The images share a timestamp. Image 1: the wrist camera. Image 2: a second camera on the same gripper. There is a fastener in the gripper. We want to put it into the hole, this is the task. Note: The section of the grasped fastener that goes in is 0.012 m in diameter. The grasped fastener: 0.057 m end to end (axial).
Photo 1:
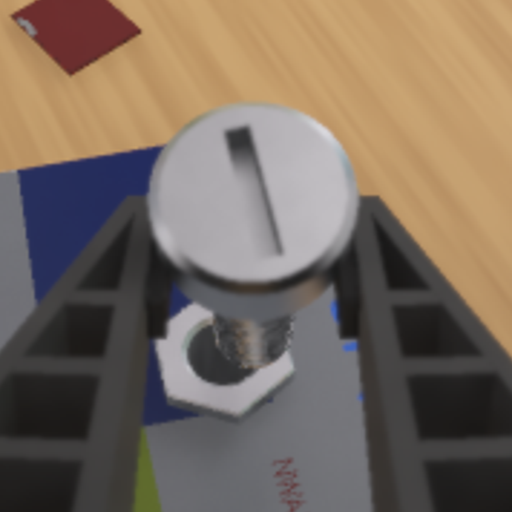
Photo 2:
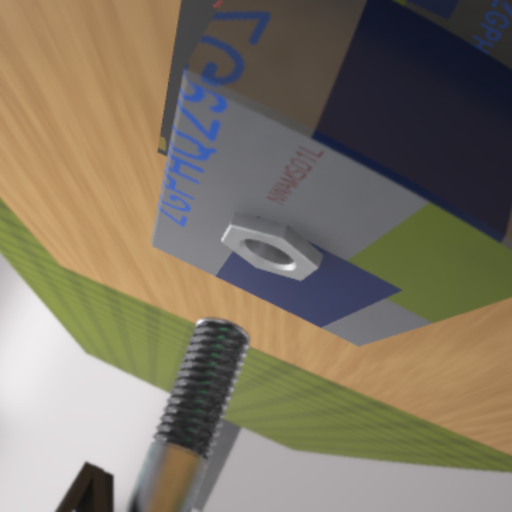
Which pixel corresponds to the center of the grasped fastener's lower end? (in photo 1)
[253, 332]

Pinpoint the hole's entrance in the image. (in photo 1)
[223, 350]

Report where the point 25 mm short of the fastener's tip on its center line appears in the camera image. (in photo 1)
[253, 281]

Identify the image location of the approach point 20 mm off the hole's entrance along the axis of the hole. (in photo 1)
[220, 289]

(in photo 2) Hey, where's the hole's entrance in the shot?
[267, 255]

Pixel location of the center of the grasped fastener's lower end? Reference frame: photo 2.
[223, 330]

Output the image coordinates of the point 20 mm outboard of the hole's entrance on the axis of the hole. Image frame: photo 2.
[232, 333]

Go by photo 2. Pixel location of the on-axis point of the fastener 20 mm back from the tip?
[191, 420]

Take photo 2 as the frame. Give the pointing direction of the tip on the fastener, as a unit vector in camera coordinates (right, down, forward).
[0.35, -0.83, 0.44]

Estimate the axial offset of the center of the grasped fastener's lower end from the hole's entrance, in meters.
0.022

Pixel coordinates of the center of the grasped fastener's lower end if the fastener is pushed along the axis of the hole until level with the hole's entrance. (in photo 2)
[265, 236]

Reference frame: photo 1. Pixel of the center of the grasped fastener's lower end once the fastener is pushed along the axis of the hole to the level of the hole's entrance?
[253, 397]

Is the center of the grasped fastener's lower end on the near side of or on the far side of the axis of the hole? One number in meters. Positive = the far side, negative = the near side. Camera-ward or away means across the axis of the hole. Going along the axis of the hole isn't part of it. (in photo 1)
-0.009

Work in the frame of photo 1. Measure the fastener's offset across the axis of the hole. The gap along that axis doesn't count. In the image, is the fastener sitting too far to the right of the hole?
Yes

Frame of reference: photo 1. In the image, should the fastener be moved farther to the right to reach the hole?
No

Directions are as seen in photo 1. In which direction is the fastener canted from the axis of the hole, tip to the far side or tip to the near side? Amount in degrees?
14.3° to the far side

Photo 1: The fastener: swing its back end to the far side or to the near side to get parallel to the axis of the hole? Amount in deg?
14.3° to the far side
